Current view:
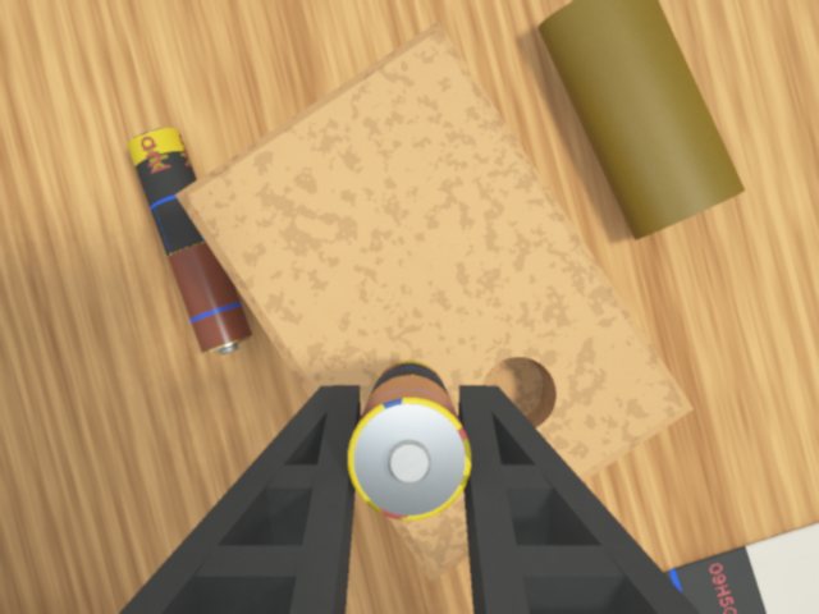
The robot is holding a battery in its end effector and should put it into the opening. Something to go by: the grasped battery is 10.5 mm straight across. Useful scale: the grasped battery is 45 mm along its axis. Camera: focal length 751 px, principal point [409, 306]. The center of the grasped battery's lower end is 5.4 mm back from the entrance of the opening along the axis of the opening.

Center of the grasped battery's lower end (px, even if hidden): [409, 396]
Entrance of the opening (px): [518, 394]
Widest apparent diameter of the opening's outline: 75 px
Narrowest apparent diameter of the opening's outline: 75 px
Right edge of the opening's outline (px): [556, 394]
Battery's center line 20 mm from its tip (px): [409, 417]
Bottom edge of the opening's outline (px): [518, 432]
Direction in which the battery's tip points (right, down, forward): [0.00, 0.00, 1.00]
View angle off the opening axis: 10.7°
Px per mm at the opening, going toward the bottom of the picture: 6.6
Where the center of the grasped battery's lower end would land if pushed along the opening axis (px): [409, 392]
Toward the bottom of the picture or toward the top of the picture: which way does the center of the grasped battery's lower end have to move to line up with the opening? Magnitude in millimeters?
0.4 mm down
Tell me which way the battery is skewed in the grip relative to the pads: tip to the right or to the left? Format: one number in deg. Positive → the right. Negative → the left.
0.0
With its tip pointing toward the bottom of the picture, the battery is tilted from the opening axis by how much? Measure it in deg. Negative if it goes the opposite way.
0.0
